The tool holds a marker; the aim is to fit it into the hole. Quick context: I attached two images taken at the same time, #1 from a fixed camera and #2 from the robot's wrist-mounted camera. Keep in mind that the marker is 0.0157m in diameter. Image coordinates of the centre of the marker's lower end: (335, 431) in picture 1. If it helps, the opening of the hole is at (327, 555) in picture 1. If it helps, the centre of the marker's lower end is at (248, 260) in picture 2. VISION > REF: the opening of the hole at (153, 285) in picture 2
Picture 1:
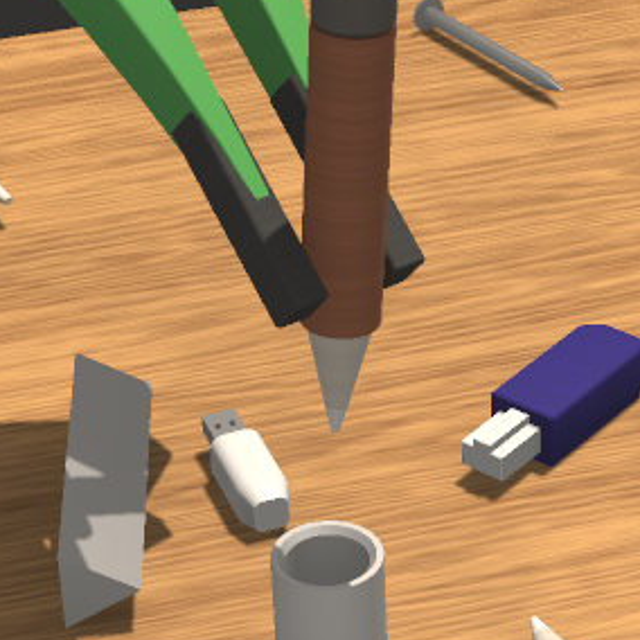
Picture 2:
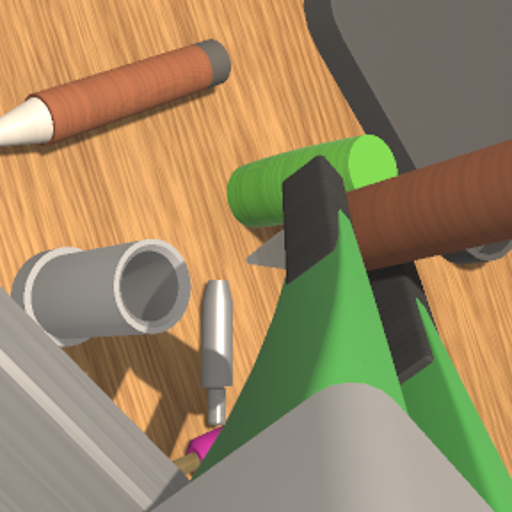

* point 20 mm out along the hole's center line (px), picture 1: (323, 474)
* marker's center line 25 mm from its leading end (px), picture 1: (340, 319)
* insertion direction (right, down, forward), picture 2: [-0.66, 0.25, 0.71]
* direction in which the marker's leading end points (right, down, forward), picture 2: [-0.60, 0.33, 0.73]
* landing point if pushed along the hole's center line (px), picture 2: (163, 272)
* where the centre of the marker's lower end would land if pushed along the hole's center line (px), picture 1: (341, 565)
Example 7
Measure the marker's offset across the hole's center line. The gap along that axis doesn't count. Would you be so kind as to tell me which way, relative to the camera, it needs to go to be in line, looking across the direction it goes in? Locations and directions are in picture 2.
Toward the camera
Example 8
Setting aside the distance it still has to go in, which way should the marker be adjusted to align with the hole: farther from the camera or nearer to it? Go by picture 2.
Nearer
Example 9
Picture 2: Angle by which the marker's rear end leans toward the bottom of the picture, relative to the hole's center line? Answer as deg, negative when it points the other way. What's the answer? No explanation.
-4
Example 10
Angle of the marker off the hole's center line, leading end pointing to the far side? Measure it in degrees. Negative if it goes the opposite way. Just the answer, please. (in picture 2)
4
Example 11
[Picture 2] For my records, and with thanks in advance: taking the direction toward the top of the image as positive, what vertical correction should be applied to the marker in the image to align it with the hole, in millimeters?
-2.9 mm
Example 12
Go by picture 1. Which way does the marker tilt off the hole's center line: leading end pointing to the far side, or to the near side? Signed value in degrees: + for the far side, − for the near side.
-3
